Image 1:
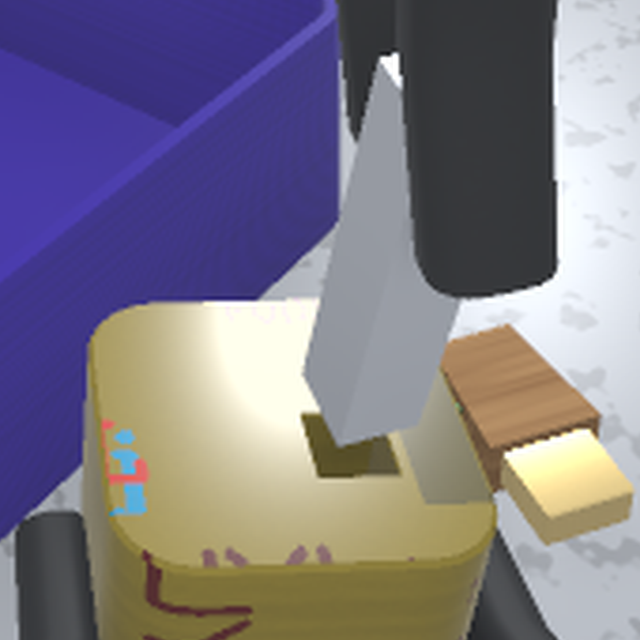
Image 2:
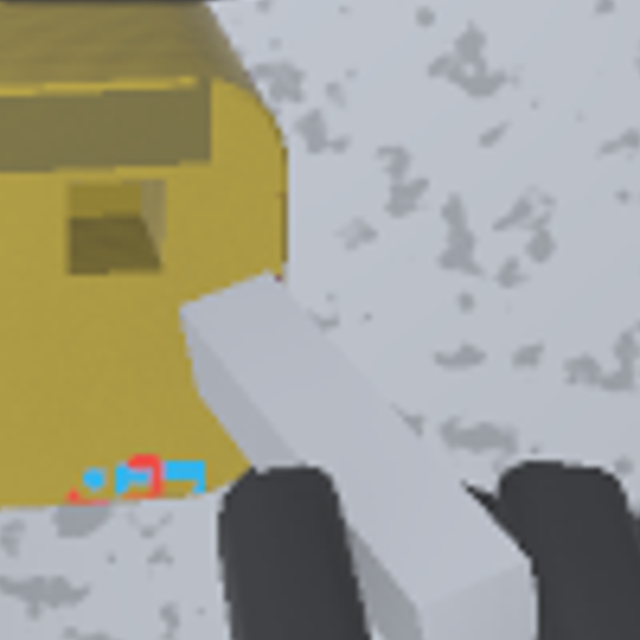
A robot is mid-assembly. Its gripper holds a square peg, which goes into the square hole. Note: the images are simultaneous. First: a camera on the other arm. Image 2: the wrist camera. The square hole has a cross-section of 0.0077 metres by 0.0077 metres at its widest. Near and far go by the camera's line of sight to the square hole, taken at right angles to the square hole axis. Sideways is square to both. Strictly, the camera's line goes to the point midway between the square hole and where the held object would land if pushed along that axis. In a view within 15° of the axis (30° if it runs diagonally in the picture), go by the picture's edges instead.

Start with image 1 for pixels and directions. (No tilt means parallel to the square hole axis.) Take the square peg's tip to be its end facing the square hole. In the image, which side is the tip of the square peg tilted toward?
Left

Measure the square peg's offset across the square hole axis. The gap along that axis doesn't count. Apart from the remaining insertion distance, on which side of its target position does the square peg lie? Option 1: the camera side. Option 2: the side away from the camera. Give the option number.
1

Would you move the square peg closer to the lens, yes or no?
No

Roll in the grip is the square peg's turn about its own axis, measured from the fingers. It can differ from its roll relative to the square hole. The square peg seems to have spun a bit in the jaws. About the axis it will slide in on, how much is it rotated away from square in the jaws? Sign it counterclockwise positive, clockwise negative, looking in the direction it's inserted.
14°

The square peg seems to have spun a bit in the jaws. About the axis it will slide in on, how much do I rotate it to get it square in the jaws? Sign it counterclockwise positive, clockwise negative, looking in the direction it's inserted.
-14°

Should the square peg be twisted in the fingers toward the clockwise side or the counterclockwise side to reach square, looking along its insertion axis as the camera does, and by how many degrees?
the clockwise side, 14 degrees

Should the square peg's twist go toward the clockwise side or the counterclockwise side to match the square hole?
clockwise

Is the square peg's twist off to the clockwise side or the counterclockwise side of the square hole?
counterclockwise

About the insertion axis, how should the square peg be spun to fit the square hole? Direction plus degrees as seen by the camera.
CW 14°

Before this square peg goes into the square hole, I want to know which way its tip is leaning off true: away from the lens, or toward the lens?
Away from the lens
